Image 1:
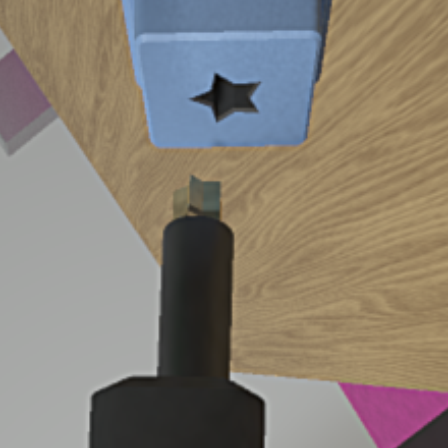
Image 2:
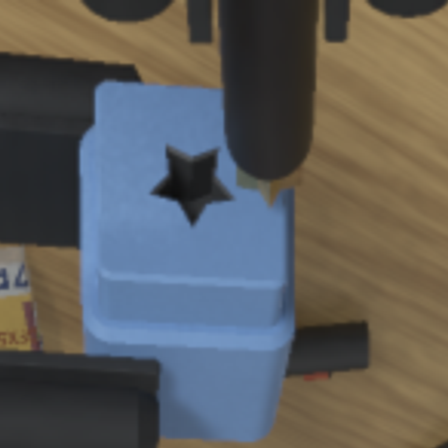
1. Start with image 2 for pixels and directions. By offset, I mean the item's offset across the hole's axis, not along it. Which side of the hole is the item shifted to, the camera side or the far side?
The camera side, 2.3 mm.

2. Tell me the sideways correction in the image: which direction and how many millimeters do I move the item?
Left, 6.2 mm

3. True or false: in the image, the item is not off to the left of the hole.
True

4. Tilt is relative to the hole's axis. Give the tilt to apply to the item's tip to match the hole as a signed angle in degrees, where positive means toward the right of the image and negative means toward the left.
-6°

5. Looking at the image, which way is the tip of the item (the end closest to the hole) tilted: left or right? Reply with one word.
right

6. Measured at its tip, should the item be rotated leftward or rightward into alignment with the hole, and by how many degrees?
Leftward, 6°

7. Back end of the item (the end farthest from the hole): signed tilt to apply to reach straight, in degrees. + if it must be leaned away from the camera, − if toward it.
3°
